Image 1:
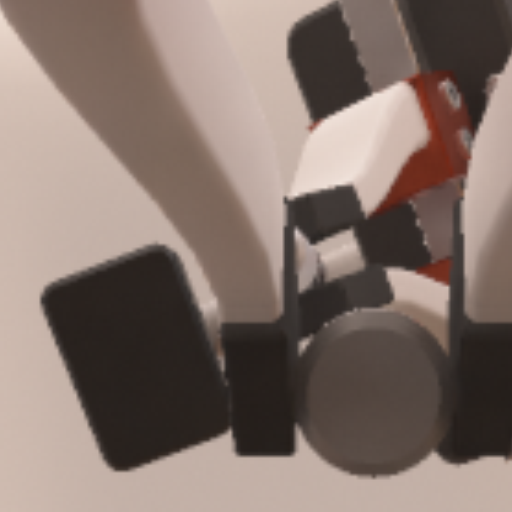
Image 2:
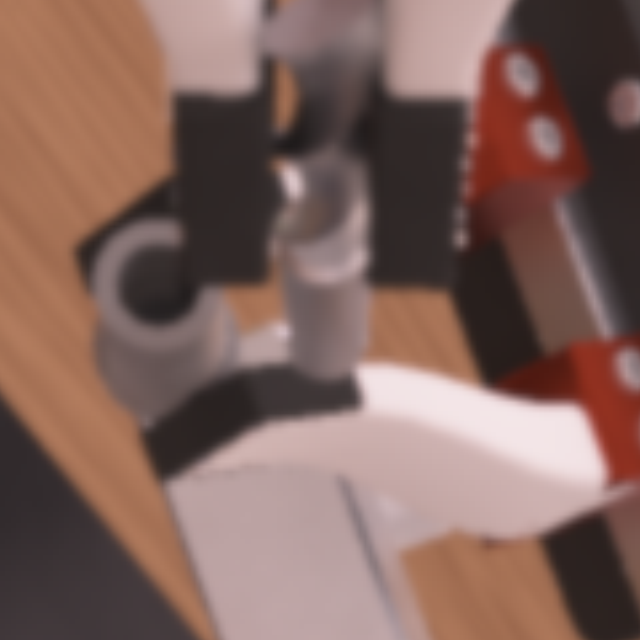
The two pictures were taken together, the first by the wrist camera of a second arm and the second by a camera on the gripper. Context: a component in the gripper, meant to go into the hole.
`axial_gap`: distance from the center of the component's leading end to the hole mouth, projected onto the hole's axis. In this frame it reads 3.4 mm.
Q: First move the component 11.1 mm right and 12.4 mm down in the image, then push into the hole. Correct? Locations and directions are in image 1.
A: No. Tilt the component's tail end 3° up in the image, pivoting on its leading end. Then make that move, and guide it straight in.
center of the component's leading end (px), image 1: (270, 251)
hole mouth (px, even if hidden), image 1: (373, 373)
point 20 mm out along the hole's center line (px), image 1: (373, 359)
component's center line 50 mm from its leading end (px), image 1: (296, 268)
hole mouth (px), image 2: (158, 284)
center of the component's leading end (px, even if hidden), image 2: (326, 341)
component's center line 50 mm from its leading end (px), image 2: (323, 162)
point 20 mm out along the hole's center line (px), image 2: (150, 216)
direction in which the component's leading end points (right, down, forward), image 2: [0.03, 0.06, 1.00]
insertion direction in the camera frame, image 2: [-0.02, 0.07, 1.00]
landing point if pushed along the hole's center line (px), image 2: (325, 351)
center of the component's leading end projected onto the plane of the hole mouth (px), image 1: (268, 251)
